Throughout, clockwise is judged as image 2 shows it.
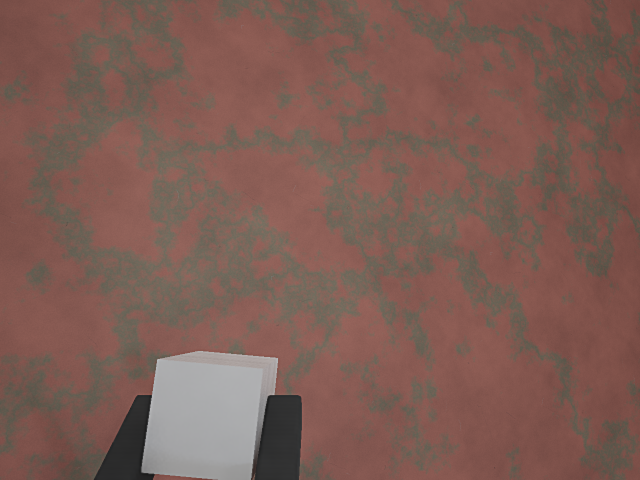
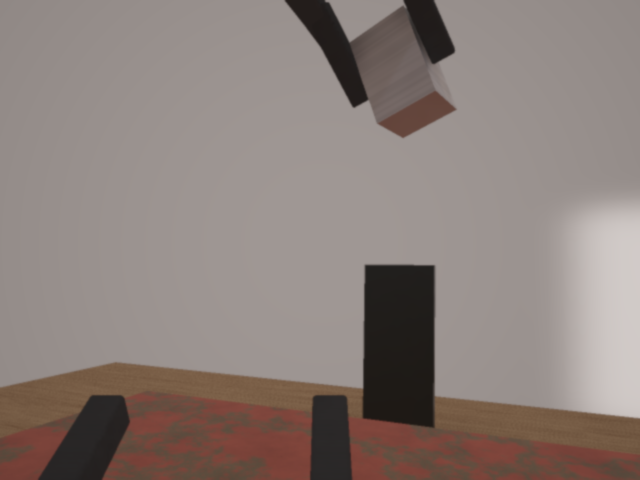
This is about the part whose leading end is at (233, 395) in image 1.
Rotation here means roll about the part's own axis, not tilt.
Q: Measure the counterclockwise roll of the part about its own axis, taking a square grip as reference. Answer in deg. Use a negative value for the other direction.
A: 5
